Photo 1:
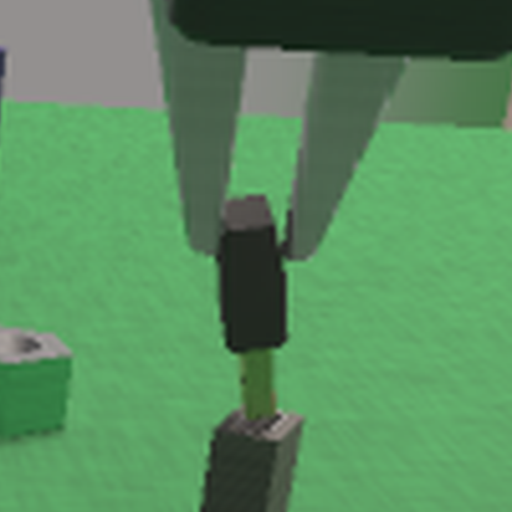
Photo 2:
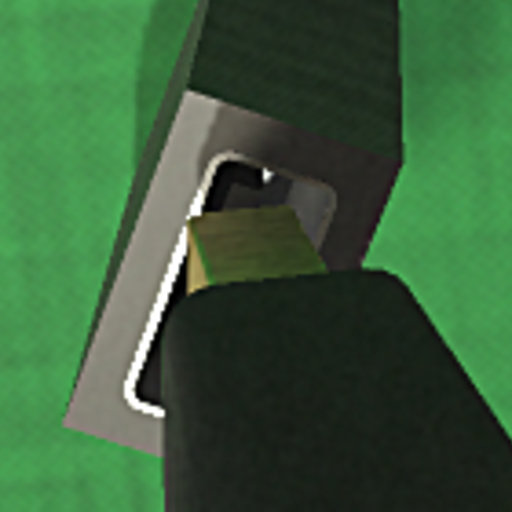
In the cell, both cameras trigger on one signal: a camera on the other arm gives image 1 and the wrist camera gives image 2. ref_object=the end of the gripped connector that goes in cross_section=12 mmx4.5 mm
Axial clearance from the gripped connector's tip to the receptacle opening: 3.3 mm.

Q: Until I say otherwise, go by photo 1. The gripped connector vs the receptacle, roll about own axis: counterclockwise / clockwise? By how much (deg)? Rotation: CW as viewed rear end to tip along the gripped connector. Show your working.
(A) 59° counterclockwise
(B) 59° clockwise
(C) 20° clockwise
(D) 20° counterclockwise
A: Across its tip, its midline runs from (241, 401) to (272, 397)
Matched to the receptacle, that would run from (242, 398) to (272, 399)
So it's rolled about 20° counterclockwise
Answer: D
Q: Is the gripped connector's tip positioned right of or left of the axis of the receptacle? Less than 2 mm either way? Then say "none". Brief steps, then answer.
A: Tip at (257, 399), receptacle at (259, 422)
Gap along the axis ≈ 3.3 mm
Pushed straight in, it lands at (253, 420)
Its miss has a component of 6.4 px left
Scale that way ≈ 6.79 px/mm
Offset = 6.4 / 6.79 = 0.9 mm
Answer: none
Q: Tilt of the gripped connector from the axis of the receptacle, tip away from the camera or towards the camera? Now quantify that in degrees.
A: 17° away
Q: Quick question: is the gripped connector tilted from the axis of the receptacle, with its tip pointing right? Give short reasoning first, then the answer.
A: Tip at (257, 399)
30 mm back along its center line: (247, 213)
If it were straight, that would be at (291, 195)
The difference has a component of 40.1 px left
At about 7.15 px/mm, that's 40.1 / 7.15 = 5.6 mm
Its rear end leans asin(5.6 / 30) = 11° that way, so its tip points right
Answer: yes
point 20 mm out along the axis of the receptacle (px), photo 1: (282, 289)
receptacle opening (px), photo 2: (229, 296)
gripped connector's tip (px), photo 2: (243, 354)
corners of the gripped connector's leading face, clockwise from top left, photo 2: (186, 212), (293, 202), (300, 494), (192, 509)
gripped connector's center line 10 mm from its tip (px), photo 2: (283, 468)
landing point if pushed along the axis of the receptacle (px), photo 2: (250, 303)
